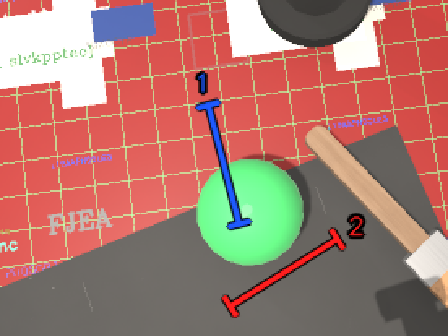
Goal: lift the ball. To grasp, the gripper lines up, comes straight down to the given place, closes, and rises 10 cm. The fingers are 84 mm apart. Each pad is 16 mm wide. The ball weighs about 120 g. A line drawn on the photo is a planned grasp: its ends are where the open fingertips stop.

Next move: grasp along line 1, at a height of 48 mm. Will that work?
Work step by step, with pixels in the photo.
Open fingertips: (208, 105) and (239, 223)
Way in: a finger hits the ball at (248, 220).
Answer: No
